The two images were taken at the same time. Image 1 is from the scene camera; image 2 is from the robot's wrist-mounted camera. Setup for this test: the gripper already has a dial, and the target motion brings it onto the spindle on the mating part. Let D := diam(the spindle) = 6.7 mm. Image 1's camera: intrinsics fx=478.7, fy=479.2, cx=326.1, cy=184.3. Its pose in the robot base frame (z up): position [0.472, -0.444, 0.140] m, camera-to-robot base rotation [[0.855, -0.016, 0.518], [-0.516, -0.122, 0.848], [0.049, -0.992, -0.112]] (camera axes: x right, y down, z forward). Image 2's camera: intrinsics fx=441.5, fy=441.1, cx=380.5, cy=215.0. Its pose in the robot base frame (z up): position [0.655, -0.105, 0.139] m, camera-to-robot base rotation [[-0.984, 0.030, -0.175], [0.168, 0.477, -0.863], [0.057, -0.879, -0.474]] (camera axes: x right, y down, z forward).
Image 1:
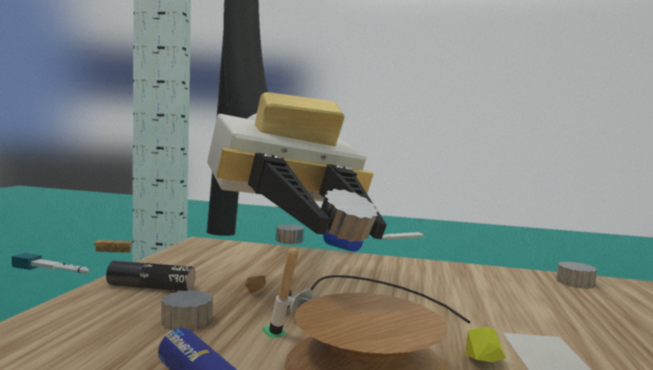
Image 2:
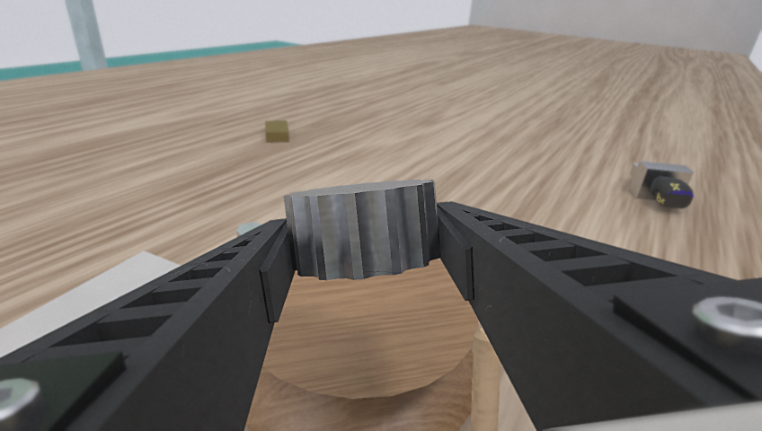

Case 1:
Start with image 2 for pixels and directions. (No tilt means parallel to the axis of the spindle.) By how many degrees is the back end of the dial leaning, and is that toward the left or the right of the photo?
6°, toward the left.

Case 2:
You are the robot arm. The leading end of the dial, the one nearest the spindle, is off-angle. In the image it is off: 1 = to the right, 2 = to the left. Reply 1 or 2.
1

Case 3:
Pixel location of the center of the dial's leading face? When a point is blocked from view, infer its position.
(367, 259)

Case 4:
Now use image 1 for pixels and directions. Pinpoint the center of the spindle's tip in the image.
(293, 249)

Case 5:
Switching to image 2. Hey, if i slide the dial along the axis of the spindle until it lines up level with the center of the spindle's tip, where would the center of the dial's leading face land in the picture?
(367, 330)

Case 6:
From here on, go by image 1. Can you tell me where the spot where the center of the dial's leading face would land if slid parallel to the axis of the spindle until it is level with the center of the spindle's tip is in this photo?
(336, 249)

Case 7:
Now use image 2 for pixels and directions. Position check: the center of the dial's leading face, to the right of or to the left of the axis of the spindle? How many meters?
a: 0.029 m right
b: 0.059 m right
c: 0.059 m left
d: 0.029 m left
d

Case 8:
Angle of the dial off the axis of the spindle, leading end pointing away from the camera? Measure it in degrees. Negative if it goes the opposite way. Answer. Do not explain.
-1

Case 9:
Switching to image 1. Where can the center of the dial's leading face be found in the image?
(342, 226)

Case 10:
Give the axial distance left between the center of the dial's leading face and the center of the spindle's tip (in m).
0.018 m

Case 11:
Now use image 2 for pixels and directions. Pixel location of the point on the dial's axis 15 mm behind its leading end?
(360, 197)

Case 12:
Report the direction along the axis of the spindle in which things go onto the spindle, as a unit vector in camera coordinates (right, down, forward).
[0.00, 0.99, 0.16]

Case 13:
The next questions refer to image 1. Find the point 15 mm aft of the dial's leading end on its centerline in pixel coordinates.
(350, 206)

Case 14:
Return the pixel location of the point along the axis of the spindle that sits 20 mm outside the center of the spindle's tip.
(300, 221)

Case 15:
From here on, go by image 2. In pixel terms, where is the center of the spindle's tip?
(488, 330)

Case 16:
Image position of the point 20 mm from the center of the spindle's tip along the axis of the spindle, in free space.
(491, 250)
